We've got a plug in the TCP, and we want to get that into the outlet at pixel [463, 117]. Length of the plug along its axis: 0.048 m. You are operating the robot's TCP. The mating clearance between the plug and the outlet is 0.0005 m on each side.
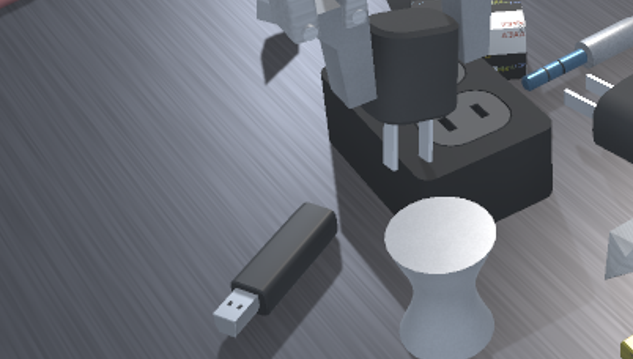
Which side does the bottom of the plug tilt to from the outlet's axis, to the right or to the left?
Left
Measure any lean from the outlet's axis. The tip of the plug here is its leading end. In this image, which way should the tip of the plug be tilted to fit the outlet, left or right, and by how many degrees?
Right, 5 degrees
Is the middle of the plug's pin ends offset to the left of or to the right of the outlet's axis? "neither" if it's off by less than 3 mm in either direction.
Left
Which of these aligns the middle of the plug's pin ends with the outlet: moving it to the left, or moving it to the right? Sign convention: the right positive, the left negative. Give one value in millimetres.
+19.0
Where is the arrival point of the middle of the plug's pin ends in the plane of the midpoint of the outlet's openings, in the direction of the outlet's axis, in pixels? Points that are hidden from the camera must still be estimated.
(408, 168)
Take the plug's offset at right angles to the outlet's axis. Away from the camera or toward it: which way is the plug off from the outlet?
toward
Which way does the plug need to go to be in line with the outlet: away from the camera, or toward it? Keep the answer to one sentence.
It needs to go away from the camera.
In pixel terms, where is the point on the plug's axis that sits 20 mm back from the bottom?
(408, 105)
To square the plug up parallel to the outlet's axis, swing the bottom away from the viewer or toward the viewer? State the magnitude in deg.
16 deg away
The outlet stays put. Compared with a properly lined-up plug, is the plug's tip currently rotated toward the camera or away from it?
The tip is rotated 16° toward the camera.
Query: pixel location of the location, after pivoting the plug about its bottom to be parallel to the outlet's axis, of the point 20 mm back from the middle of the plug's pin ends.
(403, 113)
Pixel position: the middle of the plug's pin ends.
(407, 163)
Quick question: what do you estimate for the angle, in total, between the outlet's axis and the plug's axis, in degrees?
16
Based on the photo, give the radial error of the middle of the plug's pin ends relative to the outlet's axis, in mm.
30.9
